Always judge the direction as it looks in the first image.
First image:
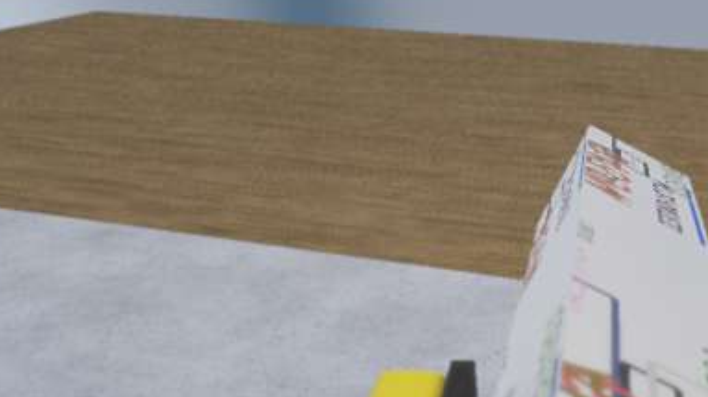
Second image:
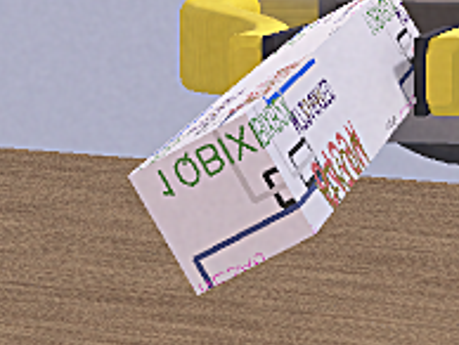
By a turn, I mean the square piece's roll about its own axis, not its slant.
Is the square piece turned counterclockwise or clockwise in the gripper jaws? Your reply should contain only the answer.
Clockwise
